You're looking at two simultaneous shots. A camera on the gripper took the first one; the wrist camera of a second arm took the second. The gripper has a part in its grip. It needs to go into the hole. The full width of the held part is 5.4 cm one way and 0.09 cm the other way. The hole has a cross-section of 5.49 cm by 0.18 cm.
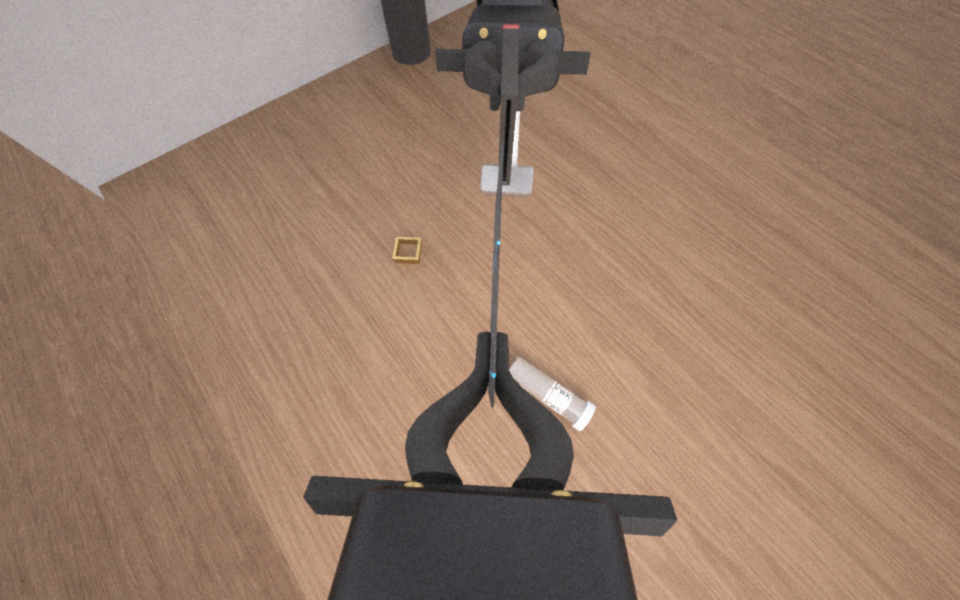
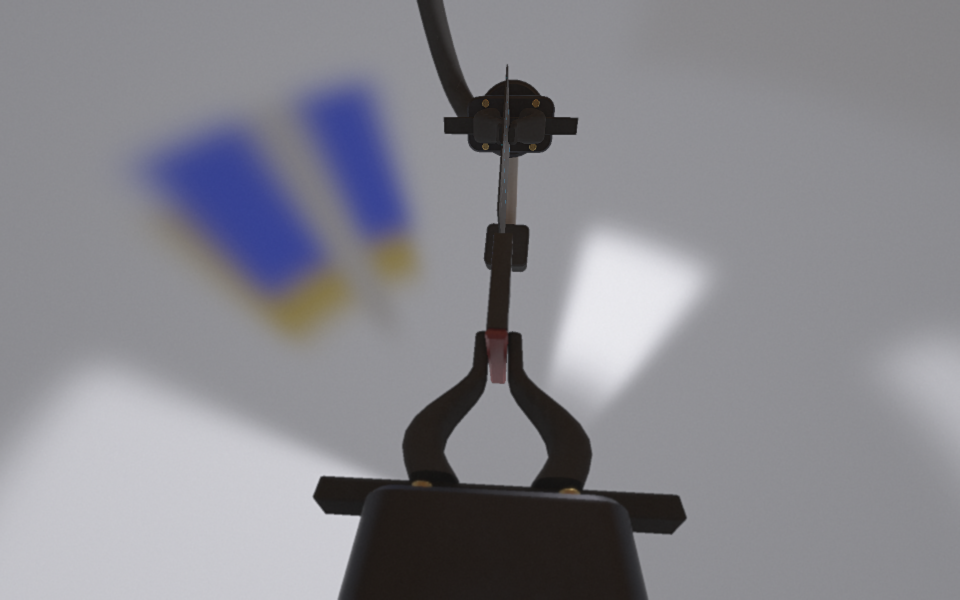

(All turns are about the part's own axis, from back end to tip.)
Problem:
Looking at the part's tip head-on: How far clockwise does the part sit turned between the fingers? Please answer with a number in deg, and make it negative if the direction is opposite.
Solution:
-2

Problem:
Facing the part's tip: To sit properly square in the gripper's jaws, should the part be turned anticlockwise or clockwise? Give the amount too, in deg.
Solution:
Clockwise, 2°

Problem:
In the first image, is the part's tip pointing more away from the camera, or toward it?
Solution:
Away

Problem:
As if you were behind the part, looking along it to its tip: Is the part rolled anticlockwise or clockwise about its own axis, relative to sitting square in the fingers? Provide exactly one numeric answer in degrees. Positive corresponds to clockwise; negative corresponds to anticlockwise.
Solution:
2
